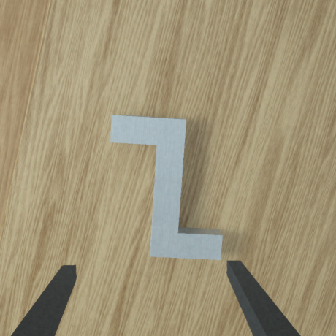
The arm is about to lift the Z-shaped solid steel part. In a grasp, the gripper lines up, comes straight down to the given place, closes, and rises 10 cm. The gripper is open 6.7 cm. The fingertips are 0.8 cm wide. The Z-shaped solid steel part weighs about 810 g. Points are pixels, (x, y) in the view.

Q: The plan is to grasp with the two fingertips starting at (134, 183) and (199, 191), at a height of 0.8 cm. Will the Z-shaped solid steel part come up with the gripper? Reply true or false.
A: true
